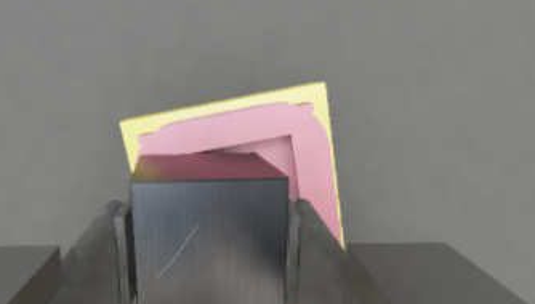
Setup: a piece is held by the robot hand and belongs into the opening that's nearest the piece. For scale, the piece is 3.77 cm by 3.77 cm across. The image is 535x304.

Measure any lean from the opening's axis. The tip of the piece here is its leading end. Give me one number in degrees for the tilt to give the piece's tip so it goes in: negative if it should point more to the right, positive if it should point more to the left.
-5°

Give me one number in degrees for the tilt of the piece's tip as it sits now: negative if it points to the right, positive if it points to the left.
+5°

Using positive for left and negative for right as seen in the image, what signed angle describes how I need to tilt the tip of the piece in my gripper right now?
-5°

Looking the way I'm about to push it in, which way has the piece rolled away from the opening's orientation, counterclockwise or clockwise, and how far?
Clockwise, 10°.

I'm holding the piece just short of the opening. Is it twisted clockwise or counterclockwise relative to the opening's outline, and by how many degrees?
Clockwise, 10 degrees.

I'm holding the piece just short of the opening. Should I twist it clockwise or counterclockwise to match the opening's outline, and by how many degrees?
Counterclockwise, 10 degrees.

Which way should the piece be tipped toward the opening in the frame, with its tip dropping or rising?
rising

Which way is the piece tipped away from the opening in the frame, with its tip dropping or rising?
dropping

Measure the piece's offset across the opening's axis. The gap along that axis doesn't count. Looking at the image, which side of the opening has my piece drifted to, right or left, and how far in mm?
Left, 14.9 mm

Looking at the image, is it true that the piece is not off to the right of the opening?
Yes

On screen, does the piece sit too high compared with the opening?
No

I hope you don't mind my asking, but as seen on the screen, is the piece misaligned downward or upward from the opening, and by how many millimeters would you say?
Downward, 2.1 mm

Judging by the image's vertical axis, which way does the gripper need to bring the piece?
Up
